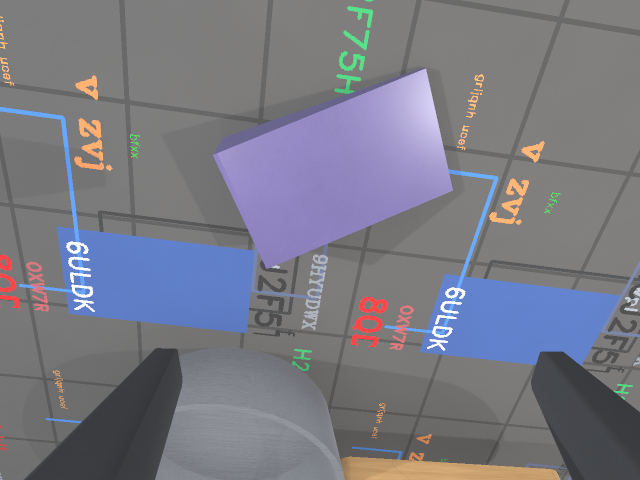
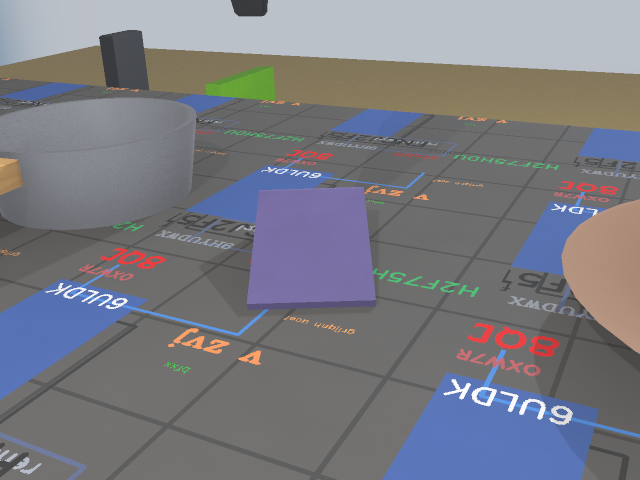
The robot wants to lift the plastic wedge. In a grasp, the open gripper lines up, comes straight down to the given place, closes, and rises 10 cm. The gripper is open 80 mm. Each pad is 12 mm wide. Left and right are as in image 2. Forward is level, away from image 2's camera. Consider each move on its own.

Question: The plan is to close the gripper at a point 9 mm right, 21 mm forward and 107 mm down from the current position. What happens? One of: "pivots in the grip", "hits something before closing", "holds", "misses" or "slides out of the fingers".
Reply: slides out of the fingers

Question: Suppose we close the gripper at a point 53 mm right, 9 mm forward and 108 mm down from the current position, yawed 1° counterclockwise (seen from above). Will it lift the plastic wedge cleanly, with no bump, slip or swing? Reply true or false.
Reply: false

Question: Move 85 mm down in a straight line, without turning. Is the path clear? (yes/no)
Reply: yes
